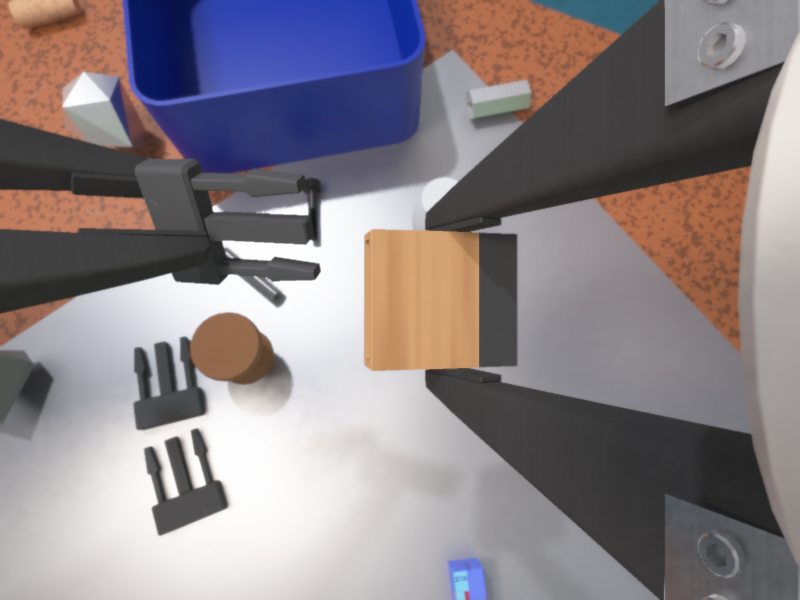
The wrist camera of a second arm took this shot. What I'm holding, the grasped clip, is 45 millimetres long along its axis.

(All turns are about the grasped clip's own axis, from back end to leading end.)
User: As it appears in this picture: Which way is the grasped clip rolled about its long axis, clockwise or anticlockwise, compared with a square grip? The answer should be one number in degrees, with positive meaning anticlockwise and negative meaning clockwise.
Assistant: -30
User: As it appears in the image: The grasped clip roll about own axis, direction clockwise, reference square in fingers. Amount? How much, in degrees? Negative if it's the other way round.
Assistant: 30
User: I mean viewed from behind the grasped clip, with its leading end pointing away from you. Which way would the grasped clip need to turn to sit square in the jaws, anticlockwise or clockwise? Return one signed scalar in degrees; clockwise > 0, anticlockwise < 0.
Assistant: 30
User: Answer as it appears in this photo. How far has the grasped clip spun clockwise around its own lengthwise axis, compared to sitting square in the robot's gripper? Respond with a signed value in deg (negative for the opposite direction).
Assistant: 30
